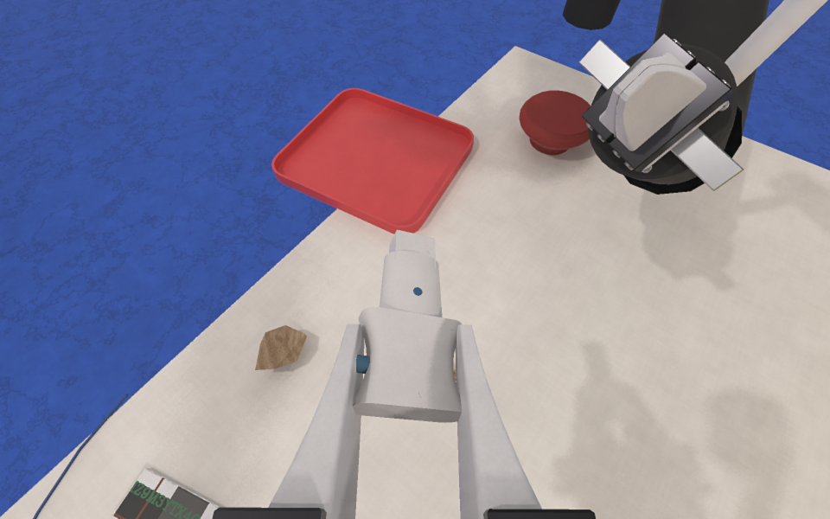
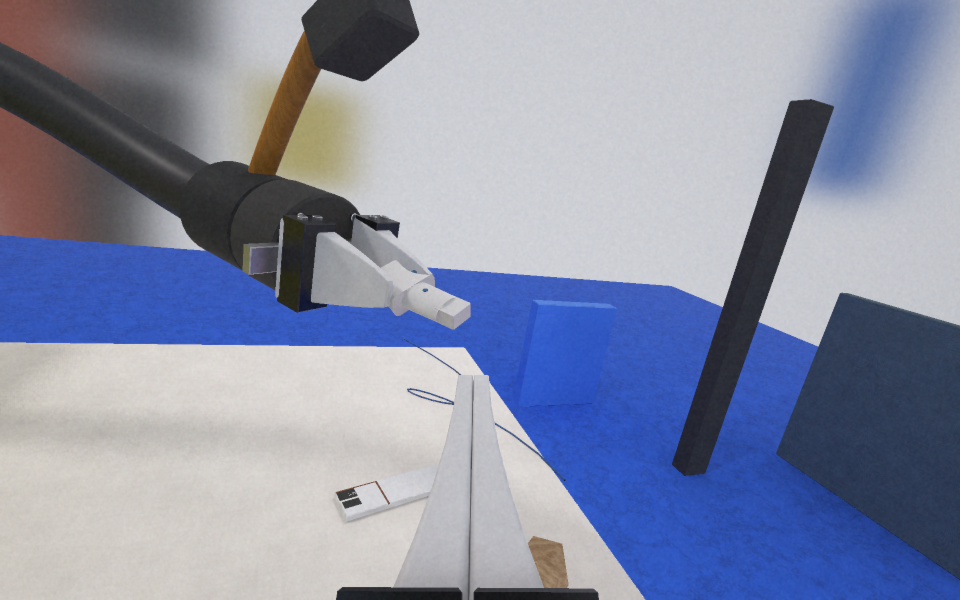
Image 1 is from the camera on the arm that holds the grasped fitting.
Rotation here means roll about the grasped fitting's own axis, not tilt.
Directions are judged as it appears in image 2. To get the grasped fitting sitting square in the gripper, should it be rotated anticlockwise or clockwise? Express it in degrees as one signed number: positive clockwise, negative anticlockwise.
+19
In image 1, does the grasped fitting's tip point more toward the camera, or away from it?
Away
